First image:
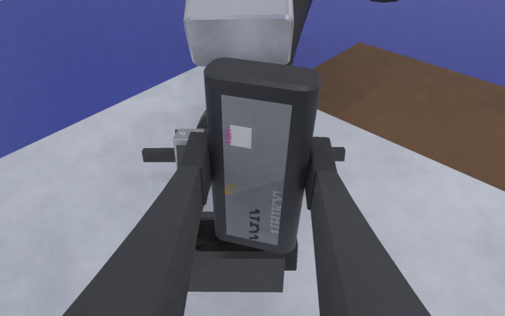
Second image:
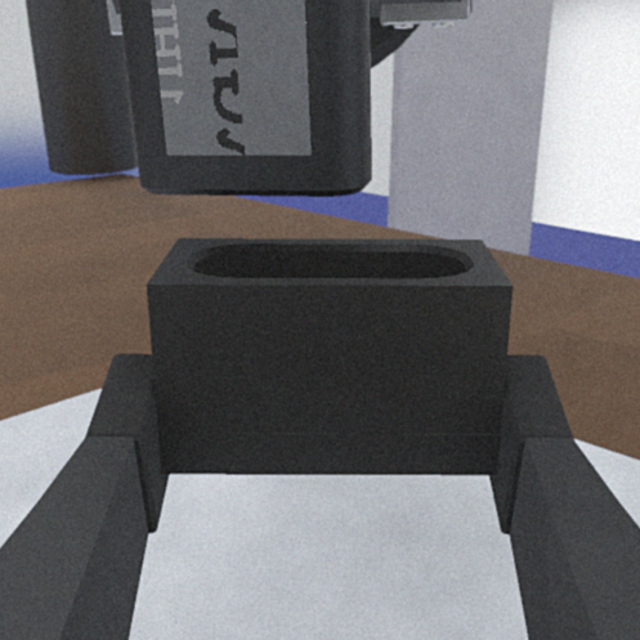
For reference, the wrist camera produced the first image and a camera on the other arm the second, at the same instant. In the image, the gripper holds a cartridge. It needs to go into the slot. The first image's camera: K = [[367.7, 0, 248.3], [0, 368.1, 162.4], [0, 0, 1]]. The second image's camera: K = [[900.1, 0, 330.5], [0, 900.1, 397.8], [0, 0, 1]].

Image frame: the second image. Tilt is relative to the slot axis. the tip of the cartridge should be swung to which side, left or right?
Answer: left
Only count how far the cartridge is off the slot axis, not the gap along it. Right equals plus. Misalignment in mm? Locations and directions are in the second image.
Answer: -9 mm
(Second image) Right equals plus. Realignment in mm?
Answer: 9 mm
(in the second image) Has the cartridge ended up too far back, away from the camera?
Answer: Yes
